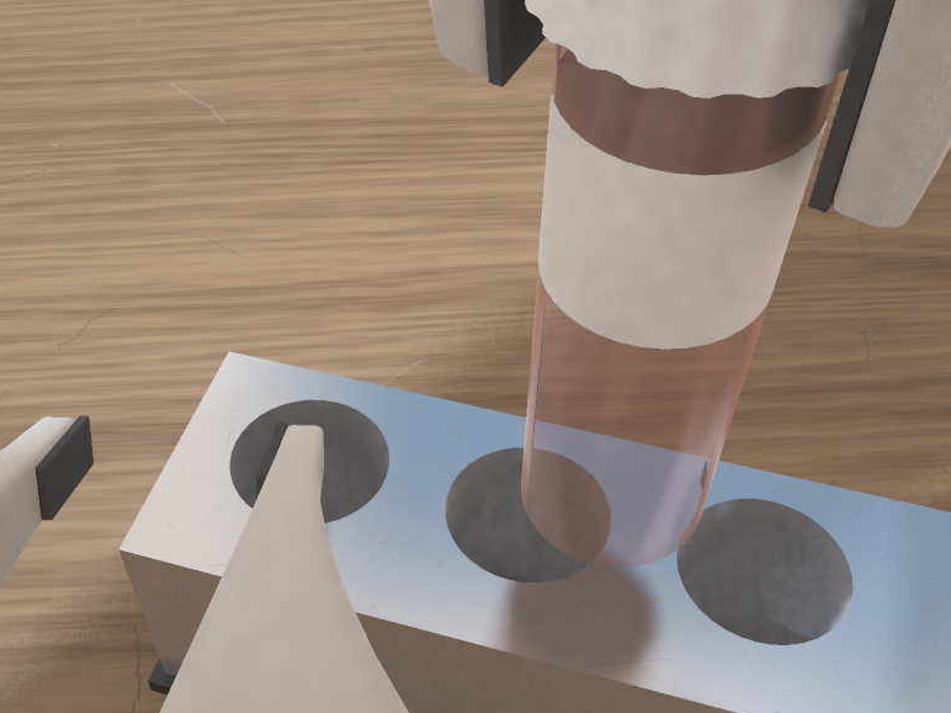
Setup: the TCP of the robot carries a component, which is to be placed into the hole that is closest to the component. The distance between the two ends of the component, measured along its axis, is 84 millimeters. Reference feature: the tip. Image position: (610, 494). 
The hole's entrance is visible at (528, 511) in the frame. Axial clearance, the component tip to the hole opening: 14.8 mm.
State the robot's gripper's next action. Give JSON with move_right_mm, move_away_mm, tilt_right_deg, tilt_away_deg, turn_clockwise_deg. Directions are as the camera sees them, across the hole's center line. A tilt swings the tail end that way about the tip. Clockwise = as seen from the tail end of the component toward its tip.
{"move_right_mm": -10.8, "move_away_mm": 5.2, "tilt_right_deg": 2, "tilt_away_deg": 2, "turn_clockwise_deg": 0}
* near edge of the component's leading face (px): (599, 561)
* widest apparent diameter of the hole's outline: 166 px
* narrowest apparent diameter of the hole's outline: 134 px
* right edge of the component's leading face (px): (692, 508)
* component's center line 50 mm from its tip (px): (667, 200)
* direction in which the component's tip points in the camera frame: [0.04, 0.61, 0.79]
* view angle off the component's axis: 36 degrees
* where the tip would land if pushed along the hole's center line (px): (595, 555)
